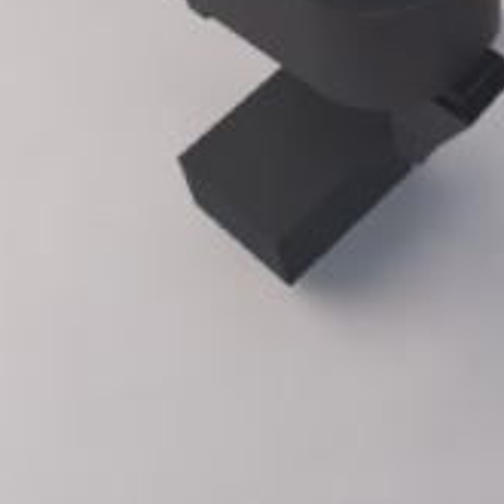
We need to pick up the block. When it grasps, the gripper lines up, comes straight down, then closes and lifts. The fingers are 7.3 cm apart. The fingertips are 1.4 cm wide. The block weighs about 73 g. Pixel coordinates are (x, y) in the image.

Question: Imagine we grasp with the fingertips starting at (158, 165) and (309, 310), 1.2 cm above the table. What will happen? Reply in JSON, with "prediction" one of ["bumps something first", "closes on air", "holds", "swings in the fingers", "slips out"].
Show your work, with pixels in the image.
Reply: Way in: clear.
The fingers overlap it by 2.0 cm from their tips.
Width at the pads: 4.3 cm
Once gripped, the pads press on it head-on.
Weight: about 73 g
Center of mass: (299, 163), 2.8 cm horizontally from the middle of where it's gripped
The pads can hold that.
Answer: {"prediction": "holds"}
